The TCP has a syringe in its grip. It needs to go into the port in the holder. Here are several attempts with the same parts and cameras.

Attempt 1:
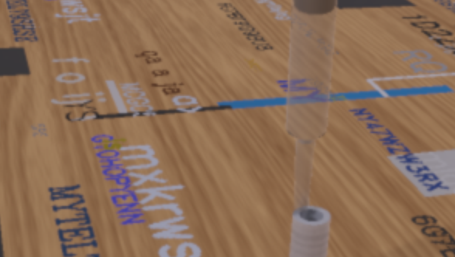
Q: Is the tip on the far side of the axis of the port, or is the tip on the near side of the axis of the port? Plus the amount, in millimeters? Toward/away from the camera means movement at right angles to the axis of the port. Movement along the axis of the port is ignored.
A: Far side, 2.0 mm
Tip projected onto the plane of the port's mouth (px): (300, 210)

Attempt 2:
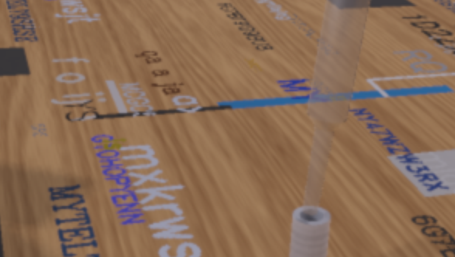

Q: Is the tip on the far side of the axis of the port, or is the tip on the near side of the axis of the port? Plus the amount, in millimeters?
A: Near side, 3.6 mm
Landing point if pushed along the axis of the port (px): (308, 222)

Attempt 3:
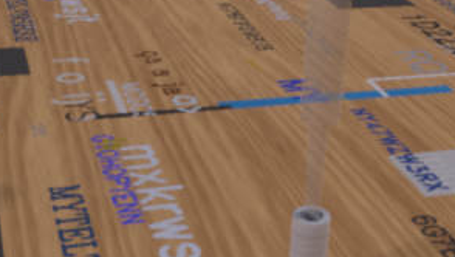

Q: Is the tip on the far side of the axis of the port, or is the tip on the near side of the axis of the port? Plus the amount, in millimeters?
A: 0.0 mm
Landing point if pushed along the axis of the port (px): (311, 215)

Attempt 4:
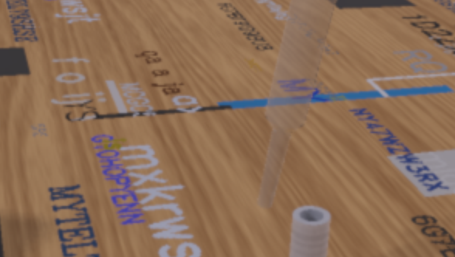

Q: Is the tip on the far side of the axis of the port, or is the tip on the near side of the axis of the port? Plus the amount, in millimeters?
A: Far side, 0.5 mm
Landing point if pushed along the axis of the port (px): (264, 210)

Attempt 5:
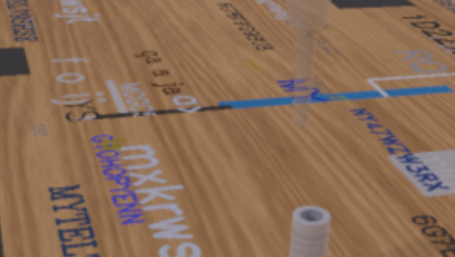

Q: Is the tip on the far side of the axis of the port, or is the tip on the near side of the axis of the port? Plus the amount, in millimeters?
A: Near side, 1.5 mm
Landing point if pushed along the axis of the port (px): (293, 216)

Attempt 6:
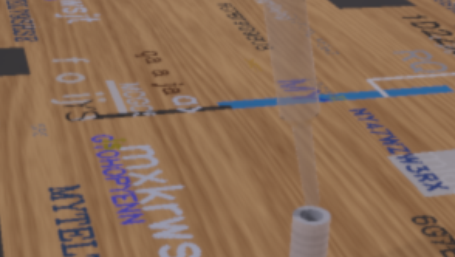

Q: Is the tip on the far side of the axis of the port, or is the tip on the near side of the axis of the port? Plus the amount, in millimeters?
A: Far side, 1.3 mm
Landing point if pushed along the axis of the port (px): (311, 212)
